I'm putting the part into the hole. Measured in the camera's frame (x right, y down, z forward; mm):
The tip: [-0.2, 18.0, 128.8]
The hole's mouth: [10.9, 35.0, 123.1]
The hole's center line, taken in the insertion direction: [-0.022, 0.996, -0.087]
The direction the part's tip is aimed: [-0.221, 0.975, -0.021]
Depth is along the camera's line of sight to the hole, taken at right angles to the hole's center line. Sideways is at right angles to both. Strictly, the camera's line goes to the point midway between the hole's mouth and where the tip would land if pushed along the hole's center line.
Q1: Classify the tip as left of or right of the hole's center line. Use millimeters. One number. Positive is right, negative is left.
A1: -12
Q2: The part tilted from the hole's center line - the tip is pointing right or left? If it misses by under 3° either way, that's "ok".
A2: Left
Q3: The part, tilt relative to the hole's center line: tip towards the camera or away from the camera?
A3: Away
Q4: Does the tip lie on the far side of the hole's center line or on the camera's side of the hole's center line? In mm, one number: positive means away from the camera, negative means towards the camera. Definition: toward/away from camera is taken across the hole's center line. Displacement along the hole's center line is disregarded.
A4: 4
